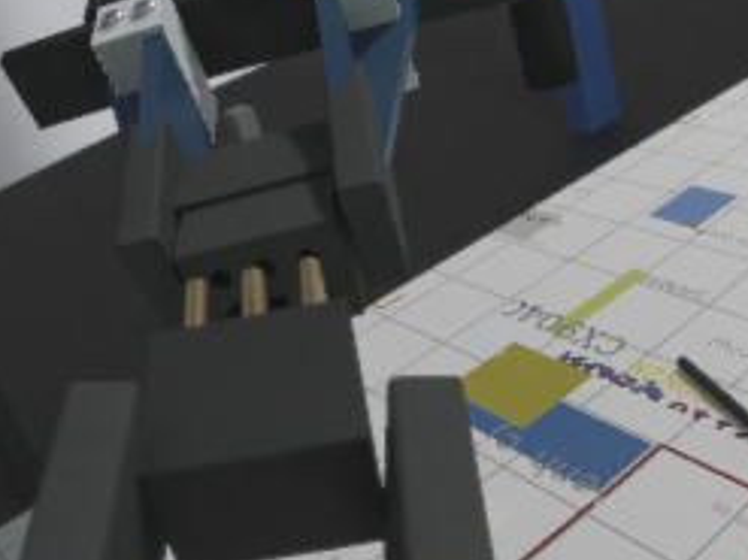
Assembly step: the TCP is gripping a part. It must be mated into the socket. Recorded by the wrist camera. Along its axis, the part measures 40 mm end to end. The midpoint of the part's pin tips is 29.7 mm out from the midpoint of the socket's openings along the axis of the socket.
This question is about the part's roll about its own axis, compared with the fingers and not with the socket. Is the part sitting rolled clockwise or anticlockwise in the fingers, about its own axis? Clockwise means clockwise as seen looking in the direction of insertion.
anticlockwise
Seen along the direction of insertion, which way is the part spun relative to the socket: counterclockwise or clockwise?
It's spun clockwise.
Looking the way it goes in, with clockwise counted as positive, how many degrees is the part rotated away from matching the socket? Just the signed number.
+6.4
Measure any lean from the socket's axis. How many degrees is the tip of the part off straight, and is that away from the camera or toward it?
1.7°, away from the camera
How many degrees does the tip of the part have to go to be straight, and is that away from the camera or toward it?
1.7°, toward the camera
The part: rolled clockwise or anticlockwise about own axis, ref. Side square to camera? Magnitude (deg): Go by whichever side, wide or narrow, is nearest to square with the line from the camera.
9.4° anticlockwise
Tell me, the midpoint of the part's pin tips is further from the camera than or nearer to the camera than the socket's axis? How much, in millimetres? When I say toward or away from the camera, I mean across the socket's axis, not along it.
18.8 mm nearer
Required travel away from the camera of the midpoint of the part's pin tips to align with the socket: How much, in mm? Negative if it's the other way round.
18.8
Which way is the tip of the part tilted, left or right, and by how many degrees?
Left, 3.8 degrees
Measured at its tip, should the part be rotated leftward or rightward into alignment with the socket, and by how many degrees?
Rightward, 3.8°
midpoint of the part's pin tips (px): [258, 300]
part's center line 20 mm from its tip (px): [263, 391]
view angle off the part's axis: 34.7°
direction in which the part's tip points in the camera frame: [-0.08, -0.59, 0.80]
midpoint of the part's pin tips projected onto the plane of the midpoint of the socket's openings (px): [266, 195]
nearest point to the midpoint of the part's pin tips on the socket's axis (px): [265, 398]
